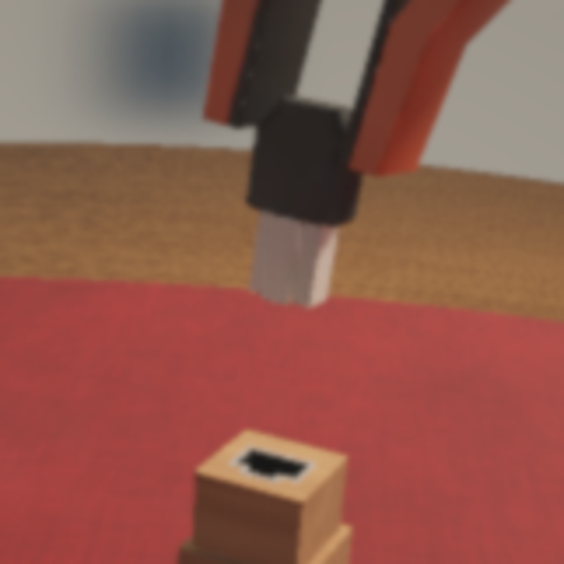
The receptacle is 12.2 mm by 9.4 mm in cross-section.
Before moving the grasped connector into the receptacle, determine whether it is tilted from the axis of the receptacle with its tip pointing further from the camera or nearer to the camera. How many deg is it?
0°

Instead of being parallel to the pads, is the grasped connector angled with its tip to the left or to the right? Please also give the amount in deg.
right, 6°

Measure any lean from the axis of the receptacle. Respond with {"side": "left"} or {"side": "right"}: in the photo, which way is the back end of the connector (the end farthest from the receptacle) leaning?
{"side": "right"}

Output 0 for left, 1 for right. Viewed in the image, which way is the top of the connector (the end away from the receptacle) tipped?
1

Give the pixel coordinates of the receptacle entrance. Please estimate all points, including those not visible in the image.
(273, 463)

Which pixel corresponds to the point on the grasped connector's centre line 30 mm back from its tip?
(313, 126)

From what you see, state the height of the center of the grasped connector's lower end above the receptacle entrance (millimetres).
33.0 mm

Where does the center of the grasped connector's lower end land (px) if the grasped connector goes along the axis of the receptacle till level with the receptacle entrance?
(275, 465)

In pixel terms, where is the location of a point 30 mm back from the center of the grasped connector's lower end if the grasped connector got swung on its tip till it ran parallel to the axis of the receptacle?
(299, 124)
